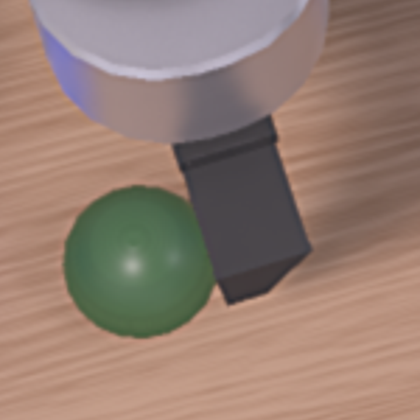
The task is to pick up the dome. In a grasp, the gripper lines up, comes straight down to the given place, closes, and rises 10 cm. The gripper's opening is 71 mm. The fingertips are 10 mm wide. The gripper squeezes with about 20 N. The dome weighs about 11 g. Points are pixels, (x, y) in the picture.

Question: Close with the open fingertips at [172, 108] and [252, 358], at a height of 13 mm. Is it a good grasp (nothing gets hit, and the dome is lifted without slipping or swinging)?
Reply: No
